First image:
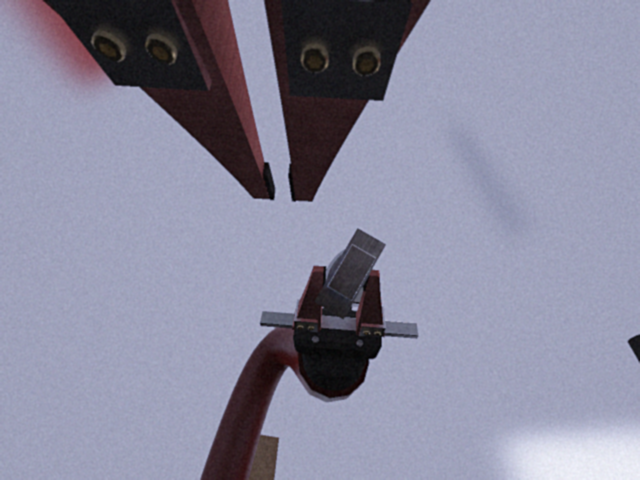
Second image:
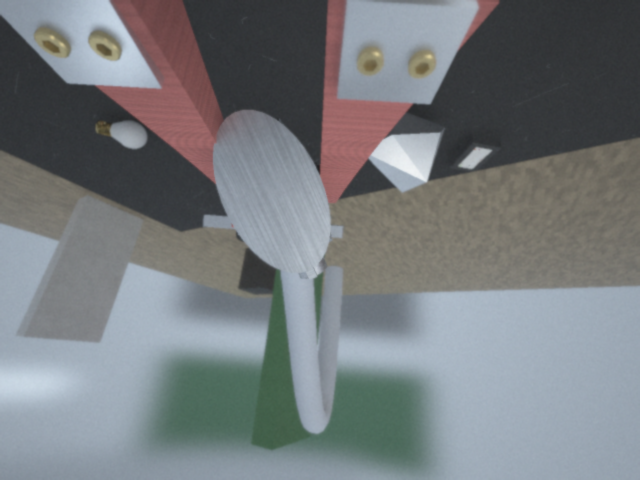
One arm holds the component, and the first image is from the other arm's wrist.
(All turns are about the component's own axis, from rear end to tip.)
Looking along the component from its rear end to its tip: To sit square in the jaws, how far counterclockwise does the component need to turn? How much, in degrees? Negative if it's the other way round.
-26.6
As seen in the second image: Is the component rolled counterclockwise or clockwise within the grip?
Counterclockwise
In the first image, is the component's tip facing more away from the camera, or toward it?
Toward
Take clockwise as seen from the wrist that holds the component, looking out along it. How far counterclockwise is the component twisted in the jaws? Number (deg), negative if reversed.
+26.6
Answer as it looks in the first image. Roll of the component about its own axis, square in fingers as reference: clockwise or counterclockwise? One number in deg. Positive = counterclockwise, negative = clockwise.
-26.6
